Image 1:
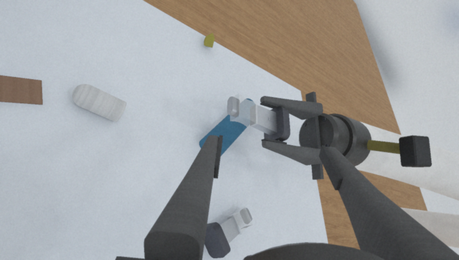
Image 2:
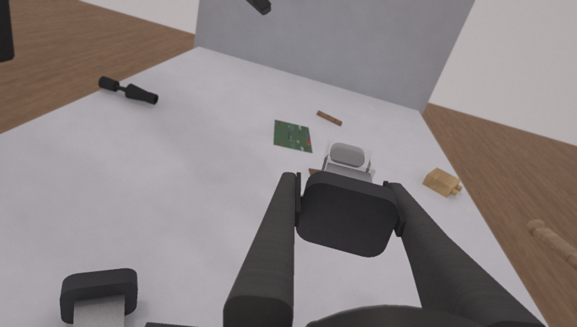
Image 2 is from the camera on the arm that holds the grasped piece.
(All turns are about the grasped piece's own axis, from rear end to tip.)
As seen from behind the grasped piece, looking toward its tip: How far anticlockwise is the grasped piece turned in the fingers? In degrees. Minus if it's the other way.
-6
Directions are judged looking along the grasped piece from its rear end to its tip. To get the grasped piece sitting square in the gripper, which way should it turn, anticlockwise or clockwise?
Anticlockwise
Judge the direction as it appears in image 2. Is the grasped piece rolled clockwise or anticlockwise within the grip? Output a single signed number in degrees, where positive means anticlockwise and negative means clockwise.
-6
